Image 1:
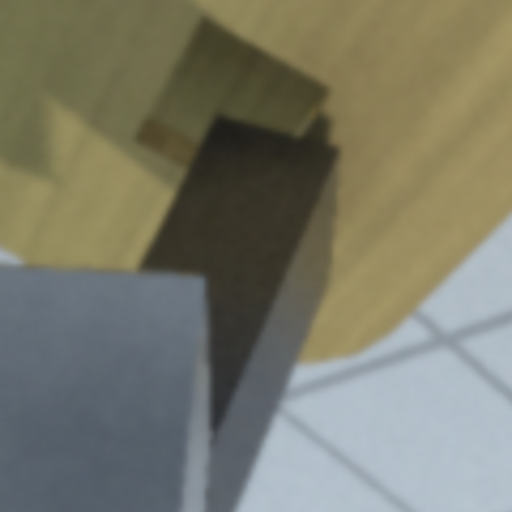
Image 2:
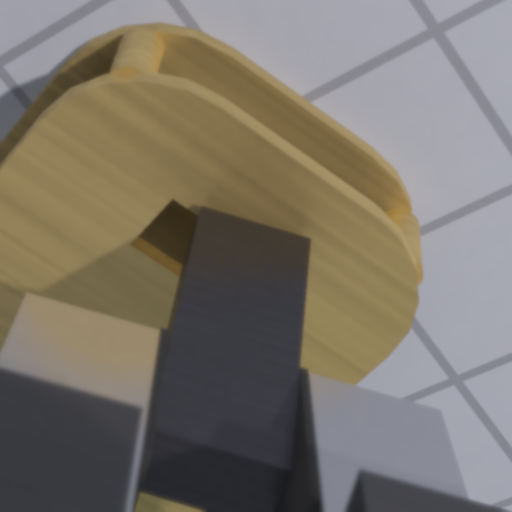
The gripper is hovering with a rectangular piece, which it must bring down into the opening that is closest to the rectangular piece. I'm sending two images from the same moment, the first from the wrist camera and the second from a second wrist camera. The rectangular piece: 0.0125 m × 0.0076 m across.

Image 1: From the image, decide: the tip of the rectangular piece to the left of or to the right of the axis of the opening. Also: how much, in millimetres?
4.7 mm right
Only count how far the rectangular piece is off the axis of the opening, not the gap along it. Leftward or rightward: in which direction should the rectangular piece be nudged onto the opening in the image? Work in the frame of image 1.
Leftward
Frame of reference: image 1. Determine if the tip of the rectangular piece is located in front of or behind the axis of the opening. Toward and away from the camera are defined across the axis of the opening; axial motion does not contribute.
Behind
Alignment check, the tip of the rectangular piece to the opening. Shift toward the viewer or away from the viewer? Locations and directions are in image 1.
Toward
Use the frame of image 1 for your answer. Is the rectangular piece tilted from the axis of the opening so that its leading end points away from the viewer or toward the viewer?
Away
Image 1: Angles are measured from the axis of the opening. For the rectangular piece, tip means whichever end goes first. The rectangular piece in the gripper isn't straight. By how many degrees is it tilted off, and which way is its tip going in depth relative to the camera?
2°, tip away from the camera
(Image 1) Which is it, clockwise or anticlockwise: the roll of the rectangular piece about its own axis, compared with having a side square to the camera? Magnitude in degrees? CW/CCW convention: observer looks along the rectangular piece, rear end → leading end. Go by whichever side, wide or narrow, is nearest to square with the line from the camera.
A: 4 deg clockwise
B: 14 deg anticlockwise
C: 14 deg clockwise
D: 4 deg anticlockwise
B
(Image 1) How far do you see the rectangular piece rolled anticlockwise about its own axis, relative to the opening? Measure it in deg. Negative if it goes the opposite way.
22
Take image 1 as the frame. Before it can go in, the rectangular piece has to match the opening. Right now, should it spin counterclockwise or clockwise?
clockwise
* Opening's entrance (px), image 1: [228, 116]
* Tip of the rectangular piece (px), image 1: [275, 201]
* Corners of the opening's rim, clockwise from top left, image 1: [202, 14], [333, 89], [250, 205], [132, 140]
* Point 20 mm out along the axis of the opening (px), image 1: [93, 388]
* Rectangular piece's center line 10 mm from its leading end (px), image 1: [218, 327]
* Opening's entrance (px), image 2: [198, 253]
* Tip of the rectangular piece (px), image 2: [246, 248]
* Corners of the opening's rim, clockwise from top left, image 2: [172, 198], [267, 262], [222, 305], [129, 244]
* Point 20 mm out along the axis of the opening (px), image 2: [176, 377]
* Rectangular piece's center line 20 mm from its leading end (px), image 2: [226, 372]
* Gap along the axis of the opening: 1.4 mm
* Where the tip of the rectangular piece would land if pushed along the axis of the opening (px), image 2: [247, 241]
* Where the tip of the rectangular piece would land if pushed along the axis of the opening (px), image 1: [283, 184]
